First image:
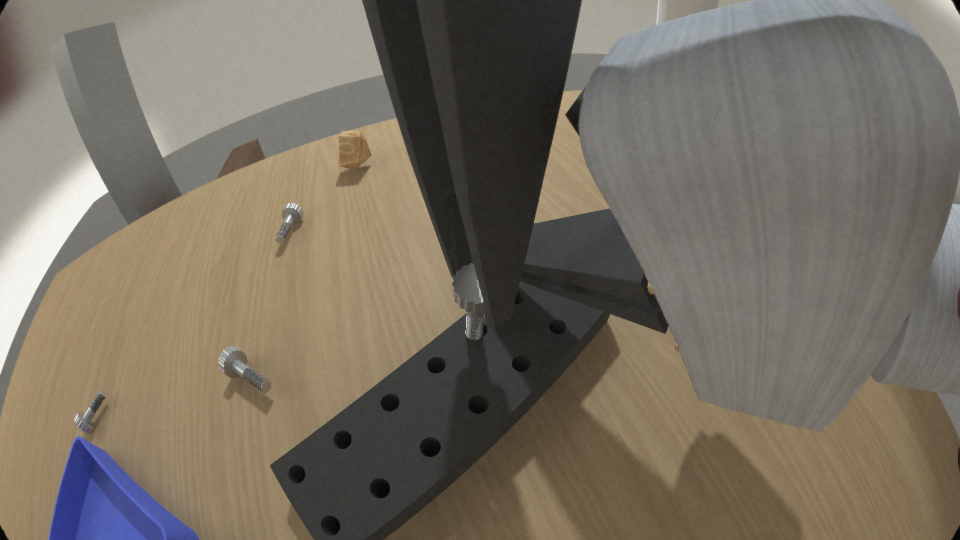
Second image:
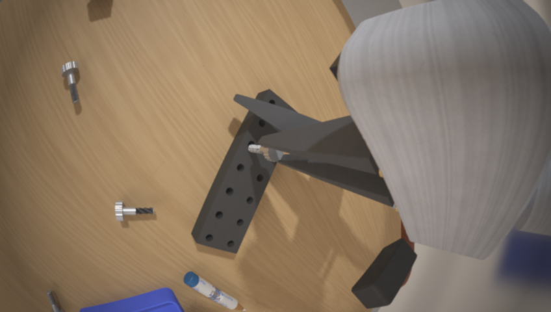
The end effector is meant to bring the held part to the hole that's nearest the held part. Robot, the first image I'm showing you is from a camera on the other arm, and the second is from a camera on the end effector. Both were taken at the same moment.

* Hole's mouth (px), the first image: [478, 329]
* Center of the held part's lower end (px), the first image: [474, 333]
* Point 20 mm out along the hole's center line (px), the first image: [476, 303]
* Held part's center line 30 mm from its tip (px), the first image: [477, 295]
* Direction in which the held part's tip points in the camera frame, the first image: [-0.05, 0.64, 0.77]
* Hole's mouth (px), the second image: [251, 144]
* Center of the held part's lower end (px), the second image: [251, 148]
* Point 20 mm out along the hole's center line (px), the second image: [261, 145]
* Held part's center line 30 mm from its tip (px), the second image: [269, 150]
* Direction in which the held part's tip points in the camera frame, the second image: [-0.67, -0.12, 0.73]
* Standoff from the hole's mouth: 2 mm
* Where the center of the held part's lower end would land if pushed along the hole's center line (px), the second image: [250, 148]
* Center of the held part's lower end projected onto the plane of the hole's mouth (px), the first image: [474, 335]
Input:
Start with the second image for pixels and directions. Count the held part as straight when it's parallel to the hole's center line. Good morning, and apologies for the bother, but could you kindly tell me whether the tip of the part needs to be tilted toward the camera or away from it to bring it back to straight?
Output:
Away
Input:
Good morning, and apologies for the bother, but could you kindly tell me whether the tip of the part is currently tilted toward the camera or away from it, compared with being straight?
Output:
Toward
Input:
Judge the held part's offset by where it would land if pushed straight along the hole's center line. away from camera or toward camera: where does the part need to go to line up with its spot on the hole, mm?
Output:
away from camera, 1 mm
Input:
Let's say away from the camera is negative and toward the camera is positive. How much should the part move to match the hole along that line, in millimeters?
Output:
-1 mm
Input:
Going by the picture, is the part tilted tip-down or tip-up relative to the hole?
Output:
tip-up
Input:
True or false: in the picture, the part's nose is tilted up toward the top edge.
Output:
True
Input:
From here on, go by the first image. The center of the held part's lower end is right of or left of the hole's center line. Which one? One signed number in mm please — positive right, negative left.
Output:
-2
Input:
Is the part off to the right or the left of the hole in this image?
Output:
The left
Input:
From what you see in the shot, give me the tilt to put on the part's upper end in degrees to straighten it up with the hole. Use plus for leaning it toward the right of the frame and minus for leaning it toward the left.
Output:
-5°
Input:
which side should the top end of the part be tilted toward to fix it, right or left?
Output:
left
